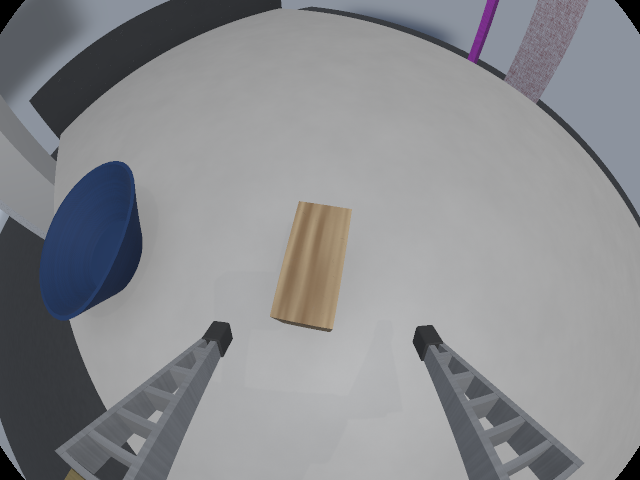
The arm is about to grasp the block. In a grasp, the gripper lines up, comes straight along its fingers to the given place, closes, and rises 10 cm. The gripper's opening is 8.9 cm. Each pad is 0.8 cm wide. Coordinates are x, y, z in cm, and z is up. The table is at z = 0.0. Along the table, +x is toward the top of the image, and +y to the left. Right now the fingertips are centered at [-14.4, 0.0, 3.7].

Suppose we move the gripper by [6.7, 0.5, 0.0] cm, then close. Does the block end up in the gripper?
Yes.
